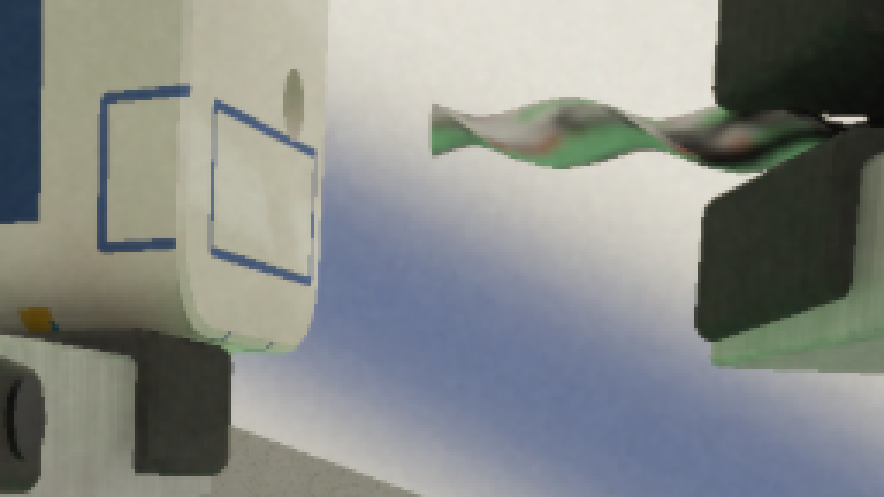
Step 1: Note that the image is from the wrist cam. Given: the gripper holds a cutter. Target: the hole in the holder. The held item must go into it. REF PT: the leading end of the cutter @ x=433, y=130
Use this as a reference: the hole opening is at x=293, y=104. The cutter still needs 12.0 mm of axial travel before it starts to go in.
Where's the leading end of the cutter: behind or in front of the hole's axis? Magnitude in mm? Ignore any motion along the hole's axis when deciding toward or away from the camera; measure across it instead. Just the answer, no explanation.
In front, 6.2 mm
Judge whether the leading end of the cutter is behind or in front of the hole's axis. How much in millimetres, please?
In front, 6.2 mm
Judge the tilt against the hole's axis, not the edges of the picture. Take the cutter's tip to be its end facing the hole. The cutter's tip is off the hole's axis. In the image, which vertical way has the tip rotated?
Up
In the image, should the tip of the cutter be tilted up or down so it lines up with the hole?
down
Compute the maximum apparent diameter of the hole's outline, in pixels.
73 px
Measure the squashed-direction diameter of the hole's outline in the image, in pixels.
21 px
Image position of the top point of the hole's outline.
x=293, y=68
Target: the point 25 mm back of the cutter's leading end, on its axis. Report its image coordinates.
x=822, y=138
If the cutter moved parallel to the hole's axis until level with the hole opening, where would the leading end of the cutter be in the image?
x=268, y=144
